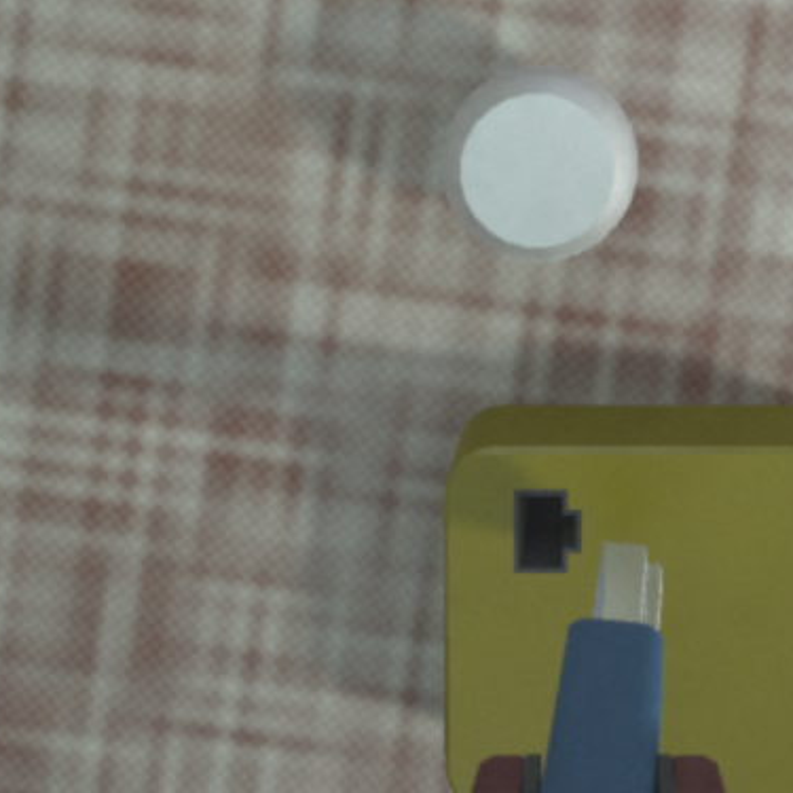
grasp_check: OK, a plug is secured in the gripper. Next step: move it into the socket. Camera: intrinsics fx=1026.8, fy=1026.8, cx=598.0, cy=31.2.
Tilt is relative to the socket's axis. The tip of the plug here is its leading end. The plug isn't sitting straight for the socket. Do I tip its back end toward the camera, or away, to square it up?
Toward
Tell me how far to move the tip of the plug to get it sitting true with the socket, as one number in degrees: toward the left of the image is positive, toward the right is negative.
6°
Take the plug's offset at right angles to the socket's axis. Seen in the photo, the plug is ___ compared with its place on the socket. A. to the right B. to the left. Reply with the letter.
A
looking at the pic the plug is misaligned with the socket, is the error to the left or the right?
to the right
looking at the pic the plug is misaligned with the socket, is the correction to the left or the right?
to the left
